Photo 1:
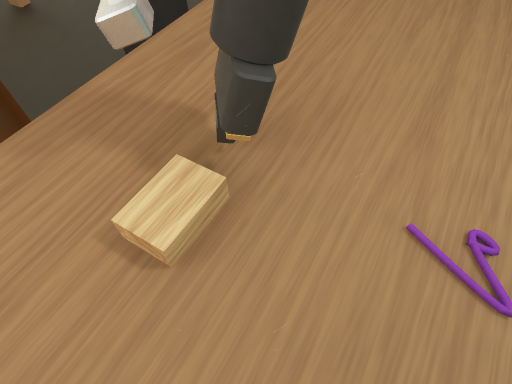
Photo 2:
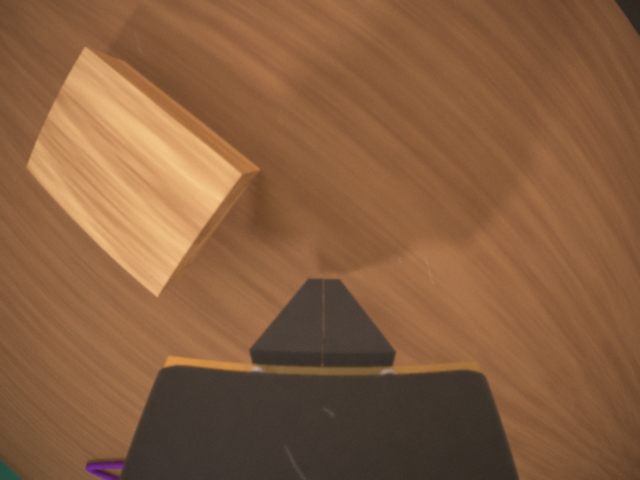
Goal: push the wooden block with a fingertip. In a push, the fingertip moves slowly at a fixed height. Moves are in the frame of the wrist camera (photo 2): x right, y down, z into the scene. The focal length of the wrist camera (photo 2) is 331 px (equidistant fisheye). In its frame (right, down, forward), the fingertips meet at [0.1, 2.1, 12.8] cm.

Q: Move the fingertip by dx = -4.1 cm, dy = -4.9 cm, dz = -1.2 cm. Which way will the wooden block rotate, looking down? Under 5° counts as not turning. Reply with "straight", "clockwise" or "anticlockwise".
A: anticlockwise

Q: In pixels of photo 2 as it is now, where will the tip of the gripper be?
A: [211, 163]
